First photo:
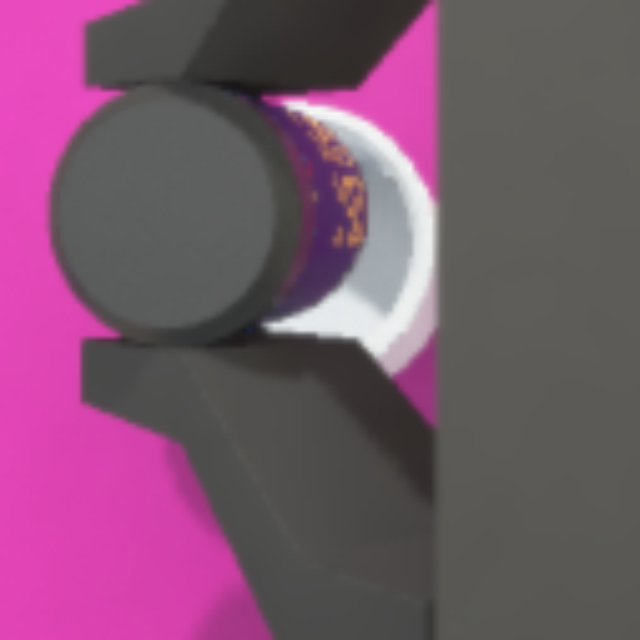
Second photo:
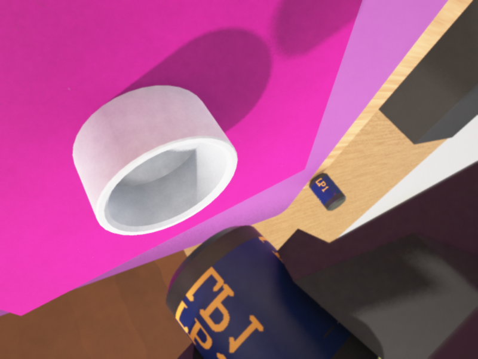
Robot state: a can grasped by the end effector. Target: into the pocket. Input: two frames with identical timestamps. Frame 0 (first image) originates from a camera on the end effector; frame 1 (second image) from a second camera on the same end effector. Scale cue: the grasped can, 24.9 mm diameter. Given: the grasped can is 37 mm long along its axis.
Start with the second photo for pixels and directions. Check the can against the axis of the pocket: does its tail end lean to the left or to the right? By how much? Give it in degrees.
Right, 11 degrees
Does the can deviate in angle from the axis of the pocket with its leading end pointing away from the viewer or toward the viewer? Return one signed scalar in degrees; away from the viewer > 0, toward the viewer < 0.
3
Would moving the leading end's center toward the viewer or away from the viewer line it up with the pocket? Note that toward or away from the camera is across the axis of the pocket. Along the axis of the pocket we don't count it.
Away
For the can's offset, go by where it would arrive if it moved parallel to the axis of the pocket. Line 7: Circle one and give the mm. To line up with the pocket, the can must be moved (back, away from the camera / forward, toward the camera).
Back, away from the camera, 2.1 mm
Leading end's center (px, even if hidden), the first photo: [265, 212]
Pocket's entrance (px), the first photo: [285, 243]
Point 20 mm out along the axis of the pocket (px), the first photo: [248, 213]
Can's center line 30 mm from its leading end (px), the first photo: [186, 213]
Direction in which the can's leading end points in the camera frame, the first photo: [0.36, 0.01, 0.93]
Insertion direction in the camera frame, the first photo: [0.34, 0.21, 0.92]
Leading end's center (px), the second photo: [208, 261]
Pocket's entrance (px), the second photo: [173, 191]
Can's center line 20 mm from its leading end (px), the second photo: [271, 334]
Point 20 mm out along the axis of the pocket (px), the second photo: [210, 258]
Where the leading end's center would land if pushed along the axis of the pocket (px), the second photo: [169, 188]
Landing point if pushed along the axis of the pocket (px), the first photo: [302, 244]
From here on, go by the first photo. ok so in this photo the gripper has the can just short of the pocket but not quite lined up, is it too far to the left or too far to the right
too far to the right
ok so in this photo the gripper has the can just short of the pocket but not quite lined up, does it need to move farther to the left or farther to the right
farther to the left
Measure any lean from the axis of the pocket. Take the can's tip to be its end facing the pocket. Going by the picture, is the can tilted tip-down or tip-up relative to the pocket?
tip-up
